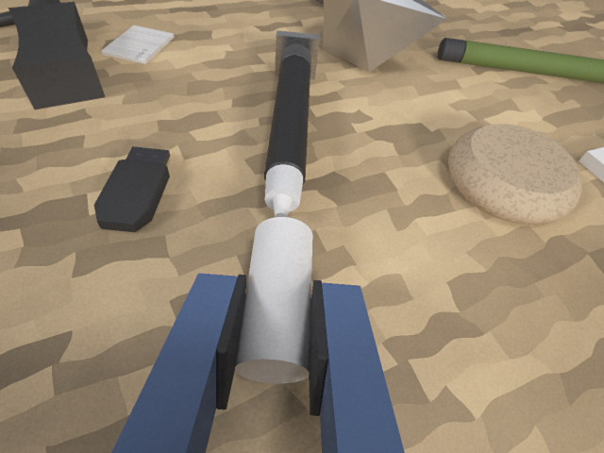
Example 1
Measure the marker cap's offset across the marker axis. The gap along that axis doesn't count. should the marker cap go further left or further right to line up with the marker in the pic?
further left

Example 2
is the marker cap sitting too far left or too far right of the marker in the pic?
too far right
